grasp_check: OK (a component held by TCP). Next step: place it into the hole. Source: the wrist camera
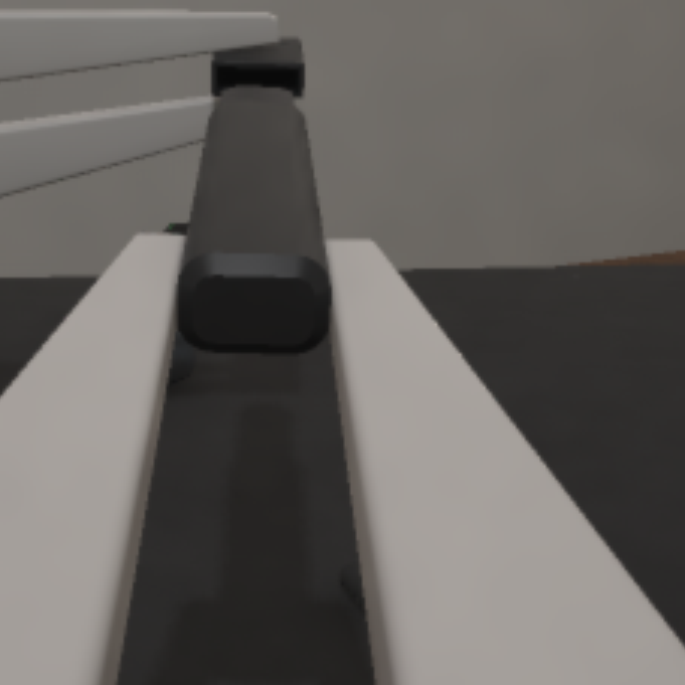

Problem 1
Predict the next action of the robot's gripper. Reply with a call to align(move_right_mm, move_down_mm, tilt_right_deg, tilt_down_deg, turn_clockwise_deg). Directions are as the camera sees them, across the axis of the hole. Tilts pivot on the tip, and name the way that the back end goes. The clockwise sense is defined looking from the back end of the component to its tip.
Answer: align(0.0, 0.0, 0, 0, 0)

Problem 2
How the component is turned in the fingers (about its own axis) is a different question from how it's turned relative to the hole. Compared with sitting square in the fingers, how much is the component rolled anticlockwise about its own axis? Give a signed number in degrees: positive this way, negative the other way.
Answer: 0

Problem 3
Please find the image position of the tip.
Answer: [257, 88]

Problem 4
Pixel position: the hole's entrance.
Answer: [257, 79]

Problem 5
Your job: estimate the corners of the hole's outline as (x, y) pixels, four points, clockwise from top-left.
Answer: [217, 66], [298, 68], [298, 93], [216, 90]

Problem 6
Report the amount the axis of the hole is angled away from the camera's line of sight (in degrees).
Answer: 10

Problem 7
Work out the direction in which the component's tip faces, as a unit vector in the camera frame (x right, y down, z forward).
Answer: [0.01, -0.33, 0.94]

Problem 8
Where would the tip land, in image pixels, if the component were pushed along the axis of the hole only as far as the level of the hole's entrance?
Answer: [257, 79]

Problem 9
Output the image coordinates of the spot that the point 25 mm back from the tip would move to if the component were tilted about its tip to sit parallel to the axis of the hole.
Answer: [257, 113]

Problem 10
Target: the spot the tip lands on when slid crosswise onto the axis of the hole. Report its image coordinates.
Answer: [257, 88]
